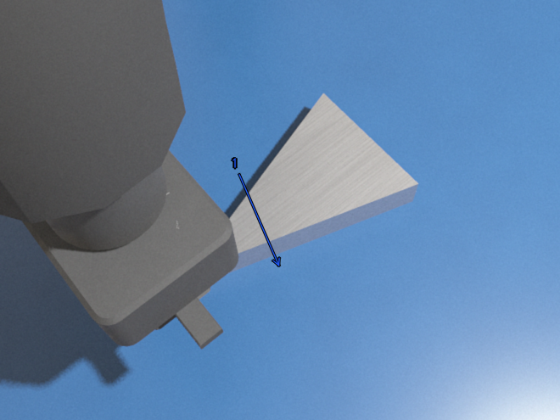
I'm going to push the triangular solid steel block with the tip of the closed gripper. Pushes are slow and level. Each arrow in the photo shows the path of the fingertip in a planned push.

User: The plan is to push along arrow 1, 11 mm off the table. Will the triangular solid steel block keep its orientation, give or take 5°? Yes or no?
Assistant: No

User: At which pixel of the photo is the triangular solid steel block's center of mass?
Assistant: [312, 188]

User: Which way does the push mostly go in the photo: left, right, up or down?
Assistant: down

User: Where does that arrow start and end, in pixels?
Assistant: From [239, 174] to [278, 265]
